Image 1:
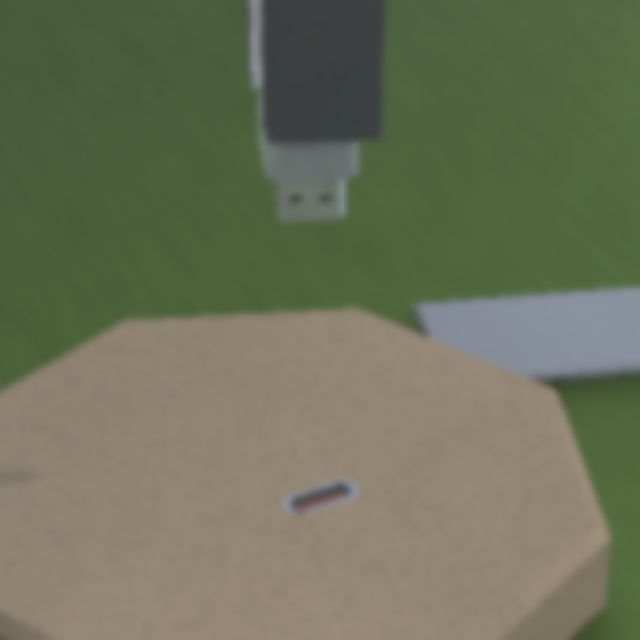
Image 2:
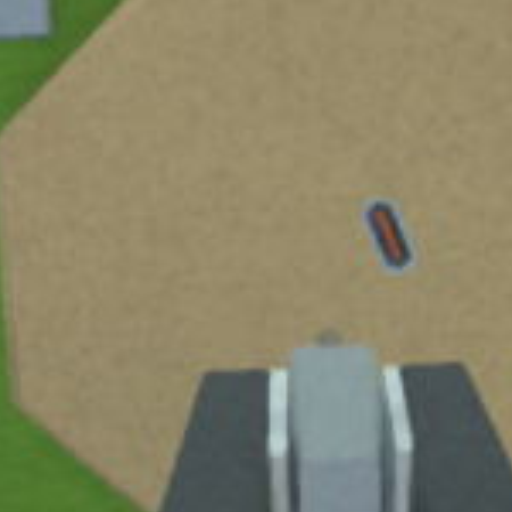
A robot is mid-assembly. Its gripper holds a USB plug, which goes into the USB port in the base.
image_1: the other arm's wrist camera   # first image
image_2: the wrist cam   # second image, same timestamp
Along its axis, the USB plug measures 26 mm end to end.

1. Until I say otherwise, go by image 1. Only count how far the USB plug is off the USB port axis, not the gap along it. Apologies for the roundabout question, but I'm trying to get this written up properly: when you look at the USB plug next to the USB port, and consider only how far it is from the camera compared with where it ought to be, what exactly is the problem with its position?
It's too far from the camera
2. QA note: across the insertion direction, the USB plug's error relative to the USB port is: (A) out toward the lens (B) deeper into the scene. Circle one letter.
B
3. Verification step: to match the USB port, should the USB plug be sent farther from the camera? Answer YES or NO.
NO
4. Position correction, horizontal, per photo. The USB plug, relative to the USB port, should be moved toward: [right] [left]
Right
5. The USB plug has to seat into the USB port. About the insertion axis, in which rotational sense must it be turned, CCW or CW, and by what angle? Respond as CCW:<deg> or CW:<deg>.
CCW:21
